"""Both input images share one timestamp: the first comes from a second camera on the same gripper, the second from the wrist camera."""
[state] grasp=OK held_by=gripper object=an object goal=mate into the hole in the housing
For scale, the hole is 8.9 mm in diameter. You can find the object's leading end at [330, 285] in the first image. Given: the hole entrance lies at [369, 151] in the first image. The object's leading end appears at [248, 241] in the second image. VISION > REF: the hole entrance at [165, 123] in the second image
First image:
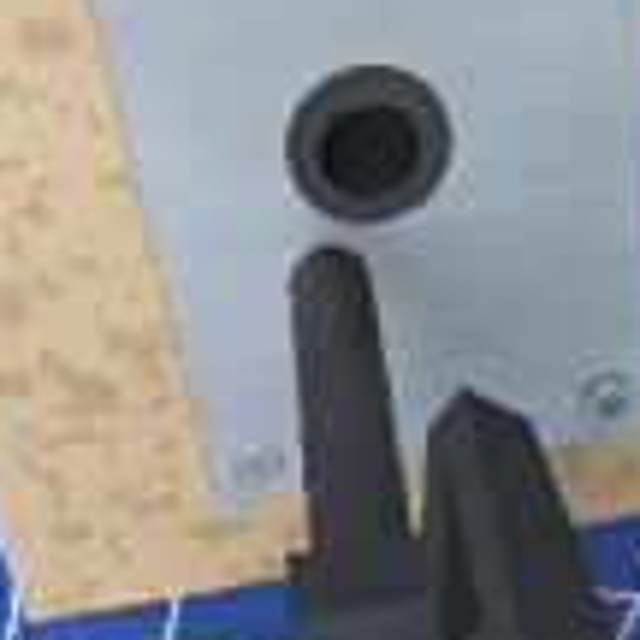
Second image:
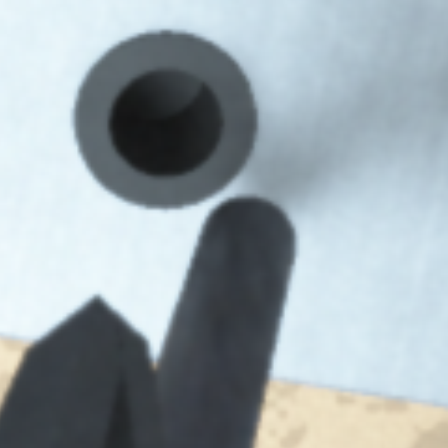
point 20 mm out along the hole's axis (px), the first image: [398, 289]
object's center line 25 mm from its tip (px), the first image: [346, 414]
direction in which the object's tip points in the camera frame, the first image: [-0.05, -0.61, 0.79]
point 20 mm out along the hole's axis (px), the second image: [191, 220]
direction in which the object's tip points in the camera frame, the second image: [0.23, -0.19, 0.96]
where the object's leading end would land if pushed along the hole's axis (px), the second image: [234, 199]
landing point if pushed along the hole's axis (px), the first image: [320, 227]
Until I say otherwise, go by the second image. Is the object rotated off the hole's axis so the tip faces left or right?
right
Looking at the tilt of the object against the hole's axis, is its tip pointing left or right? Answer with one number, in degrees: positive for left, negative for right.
-12
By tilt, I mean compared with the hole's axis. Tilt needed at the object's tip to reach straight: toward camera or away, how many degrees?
Toward, 5°
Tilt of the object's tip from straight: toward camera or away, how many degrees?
Away, 5°
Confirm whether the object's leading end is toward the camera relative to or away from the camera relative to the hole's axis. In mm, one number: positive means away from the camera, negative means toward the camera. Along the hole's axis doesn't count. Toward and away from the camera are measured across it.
8
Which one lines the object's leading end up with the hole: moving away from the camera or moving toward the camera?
toward
